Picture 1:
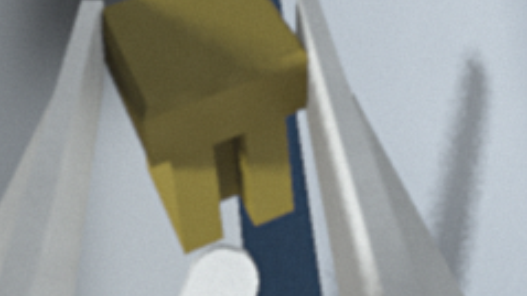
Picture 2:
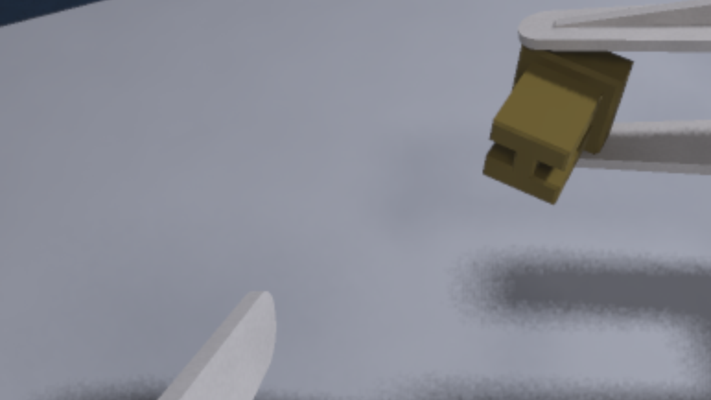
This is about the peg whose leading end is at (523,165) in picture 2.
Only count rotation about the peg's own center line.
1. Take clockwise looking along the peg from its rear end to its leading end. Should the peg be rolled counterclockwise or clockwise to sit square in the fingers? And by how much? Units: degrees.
20° clockwise
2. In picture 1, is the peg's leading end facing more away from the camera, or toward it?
Away
